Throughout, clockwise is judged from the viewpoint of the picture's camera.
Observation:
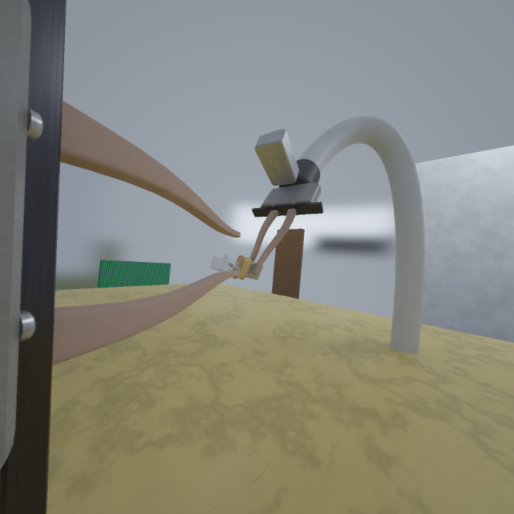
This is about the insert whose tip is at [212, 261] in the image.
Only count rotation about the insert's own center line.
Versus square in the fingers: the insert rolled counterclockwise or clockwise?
clockwise
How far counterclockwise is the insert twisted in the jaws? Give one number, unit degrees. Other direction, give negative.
-15
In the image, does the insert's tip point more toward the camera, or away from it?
toward
